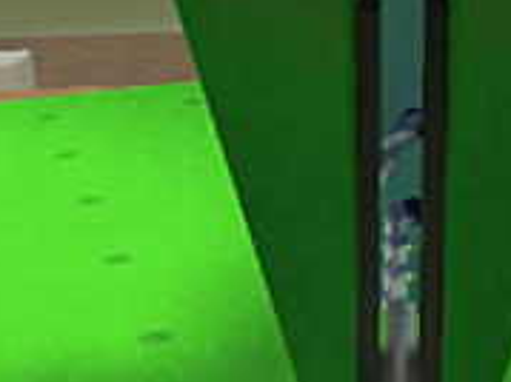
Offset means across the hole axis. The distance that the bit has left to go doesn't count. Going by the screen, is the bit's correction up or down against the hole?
The correction is down on the screen.

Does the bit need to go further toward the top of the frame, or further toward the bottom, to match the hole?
Further toward the bottom

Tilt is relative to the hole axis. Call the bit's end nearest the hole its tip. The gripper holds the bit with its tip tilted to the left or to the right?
The tip is tilted to the left.

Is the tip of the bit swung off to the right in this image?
No.
